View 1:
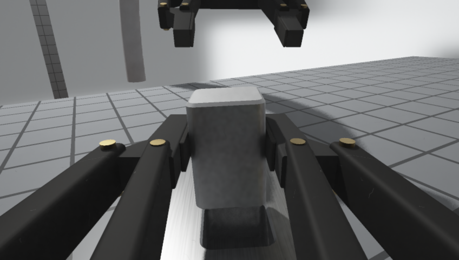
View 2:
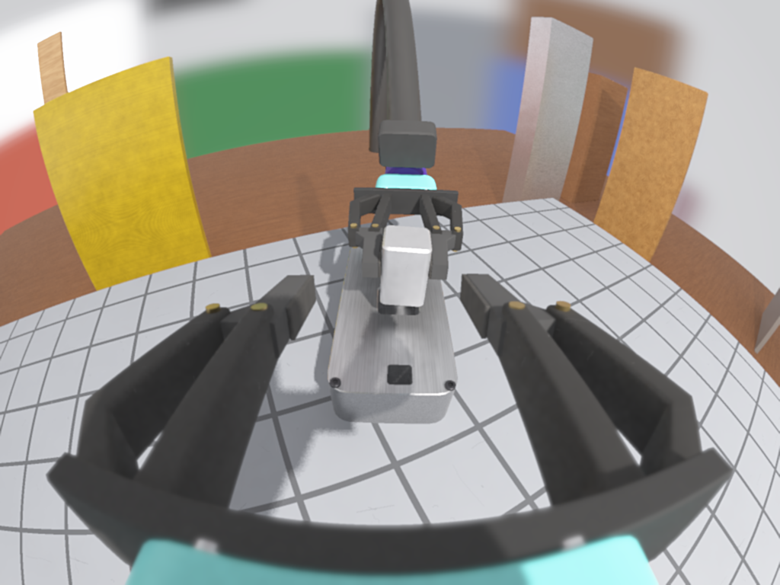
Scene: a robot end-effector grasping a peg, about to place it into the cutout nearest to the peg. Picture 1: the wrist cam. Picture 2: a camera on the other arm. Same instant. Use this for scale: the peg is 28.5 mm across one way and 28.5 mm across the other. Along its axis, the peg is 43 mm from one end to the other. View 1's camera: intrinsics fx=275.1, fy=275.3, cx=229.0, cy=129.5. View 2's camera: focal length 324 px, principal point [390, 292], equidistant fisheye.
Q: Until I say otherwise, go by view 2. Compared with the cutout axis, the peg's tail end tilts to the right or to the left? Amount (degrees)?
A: 0.8° right

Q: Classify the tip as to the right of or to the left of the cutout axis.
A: Right

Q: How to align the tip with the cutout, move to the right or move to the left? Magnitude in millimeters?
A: 2.1 mm left

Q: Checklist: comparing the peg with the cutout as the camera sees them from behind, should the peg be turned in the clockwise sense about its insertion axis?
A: No

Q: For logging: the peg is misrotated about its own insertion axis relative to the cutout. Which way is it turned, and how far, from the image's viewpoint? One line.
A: clockwise 2.2 degrees

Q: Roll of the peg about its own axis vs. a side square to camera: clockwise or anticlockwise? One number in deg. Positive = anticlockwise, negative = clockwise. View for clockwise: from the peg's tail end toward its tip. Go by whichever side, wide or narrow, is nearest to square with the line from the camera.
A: 2.7

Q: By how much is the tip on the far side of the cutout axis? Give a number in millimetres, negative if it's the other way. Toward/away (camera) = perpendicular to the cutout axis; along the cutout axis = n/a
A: -6.0

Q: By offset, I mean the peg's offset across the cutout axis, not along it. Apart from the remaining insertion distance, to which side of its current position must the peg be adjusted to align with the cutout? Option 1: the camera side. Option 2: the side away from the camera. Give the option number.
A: 2

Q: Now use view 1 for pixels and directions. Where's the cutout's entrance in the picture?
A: [236, 221]

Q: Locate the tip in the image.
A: [230, 190]

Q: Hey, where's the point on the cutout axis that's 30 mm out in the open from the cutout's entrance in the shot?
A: [234, 159]

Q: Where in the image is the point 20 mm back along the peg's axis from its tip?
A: [228, 149]

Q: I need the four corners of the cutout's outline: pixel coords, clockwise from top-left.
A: [204, 204], [263, 200], [276, 243], [201, 248]

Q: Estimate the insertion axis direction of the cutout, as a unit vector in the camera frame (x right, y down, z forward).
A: [0.04, 0.94, 0.34]

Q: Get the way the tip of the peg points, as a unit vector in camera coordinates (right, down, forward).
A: [0.05, 0.94, 0.33]

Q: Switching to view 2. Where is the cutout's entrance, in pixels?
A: [398, 299]

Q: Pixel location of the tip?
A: [401, 292]

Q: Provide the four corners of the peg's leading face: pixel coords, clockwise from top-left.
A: [383, 279], [420, 281], [421, 306], [381, 304]

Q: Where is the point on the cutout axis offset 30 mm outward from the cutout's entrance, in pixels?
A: [400, 265]

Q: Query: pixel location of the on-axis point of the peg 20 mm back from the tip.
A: [404, 268]

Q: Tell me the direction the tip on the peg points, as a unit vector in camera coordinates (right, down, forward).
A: [-0.05, 0.76, 0.65]

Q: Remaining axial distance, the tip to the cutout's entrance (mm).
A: 12.1 mm

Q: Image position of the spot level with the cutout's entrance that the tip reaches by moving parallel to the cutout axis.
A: [400, 305]

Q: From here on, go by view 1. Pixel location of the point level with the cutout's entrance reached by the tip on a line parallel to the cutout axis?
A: [231, 213]

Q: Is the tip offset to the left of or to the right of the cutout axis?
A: Left
